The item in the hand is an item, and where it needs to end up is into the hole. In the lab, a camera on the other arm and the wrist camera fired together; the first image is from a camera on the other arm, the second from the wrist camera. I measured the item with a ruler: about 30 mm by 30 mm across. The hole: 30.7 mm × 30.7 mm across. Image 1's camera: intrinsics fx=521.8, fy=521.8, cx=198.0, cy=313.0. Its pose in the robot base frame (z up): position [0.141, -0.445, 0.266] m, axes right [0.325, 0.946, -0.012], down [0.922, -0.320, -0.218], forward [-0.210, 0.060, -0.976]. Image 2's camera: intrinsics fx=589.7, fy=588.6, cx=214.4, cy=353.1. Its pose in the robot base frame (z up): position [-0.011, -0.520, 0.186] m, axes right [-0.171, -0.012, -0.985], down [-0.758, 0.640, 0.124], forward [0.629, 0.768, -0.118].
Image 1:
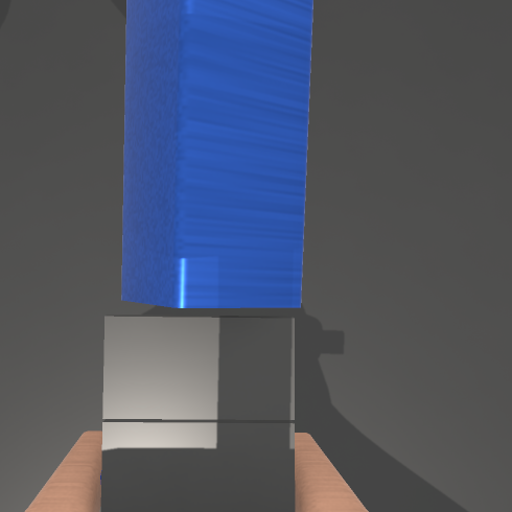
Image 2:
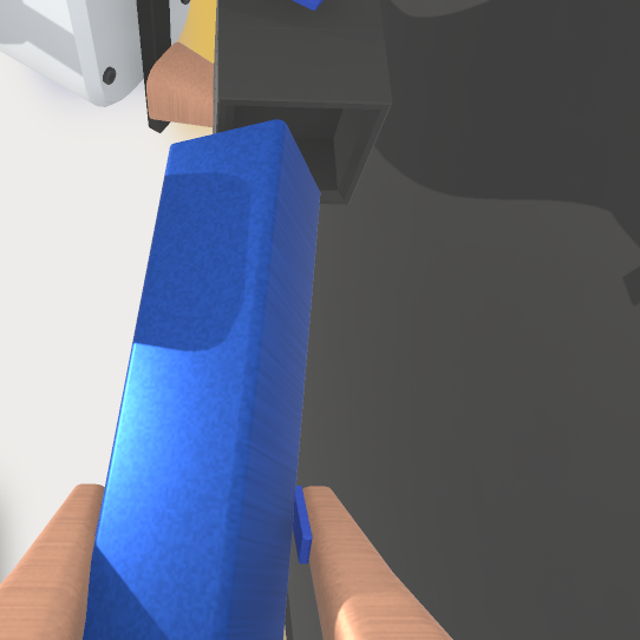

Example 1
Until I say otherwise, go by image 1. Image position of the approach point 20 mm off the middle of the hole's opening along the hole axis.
(199, 237)
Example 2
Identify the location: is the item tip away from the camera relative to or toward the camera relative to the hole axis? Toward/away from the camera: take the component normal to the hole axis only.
toward
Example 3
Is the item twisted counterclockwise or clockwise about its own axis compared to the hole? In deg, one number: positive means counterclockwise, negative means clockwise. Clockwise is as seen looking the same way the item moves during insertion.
28
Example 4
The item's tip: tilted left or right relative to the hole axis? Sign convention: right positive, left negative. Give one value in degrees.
-1
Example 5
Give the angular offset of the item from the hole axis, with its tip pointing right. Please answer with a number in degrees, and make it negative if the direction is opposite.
-1
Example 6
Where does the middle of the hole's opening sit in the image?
(198, 319)
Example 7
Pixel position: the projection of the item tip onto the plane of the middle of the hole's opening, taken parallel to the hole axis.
(207, 317)
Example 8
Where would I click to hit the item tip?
(207, 303)
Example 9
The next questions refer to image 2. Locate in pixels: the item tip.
(247, 171)
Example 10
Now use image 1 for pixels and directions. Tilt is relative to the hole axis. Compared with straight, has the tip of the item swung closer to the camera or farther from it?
farther
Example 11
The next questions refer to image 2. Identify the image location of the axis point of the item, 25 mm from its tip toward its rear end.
(235, 259)
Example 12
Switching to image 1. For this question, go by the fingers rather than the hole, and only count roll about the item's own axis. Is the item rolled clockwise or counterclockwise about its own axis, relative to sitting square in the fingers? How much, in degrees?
28° counterclockwise
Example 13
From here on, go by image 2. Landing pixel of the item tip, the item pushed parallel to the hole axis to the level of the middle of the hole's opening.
(247, 161)
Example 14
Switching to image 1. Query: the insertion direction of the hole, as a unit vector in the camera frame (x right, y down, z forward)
[-0.01, 1.00, -0.06]
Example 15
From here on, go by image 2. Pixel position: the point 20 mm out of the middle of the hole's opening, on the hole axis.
(295, 227)
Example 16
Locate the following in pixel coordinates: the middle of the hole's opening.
(291, 158)
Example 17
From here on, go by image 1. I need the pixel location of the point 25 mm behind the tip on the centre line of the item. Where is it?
(210, 188)
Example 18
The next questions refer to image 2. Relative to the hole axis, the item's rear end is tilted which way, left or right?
left
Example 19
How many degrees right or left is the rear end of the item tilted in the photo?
7° left.
